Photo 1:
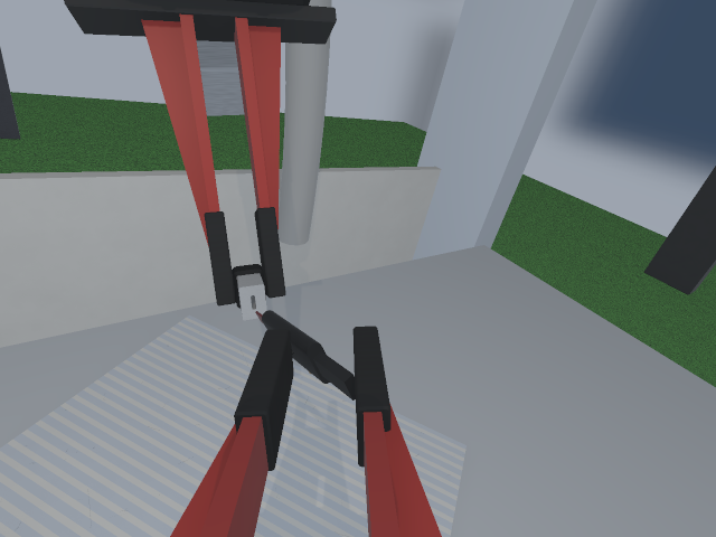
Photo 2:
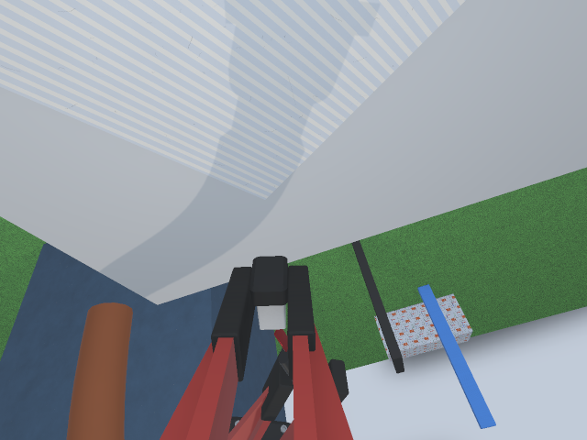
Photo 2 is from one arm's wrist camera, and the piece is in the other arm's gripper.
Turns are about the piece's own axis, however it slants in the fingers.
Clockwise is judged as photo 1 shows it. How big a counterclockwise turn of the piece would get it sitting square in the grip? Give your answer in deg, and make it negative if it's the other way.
-22
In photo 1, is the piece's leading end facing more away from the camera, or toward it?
away
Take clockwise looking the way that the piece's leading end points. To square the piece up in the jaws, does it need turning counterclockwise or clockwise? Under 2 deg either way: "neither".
clockwise
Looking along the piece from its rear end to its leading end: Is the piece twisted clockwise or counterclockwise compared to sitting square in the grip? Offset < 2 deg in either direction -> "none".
counterclockwise
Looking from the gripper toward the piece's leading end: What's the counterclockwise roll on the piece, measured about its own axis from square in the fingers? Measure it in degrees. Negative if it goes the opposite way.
22
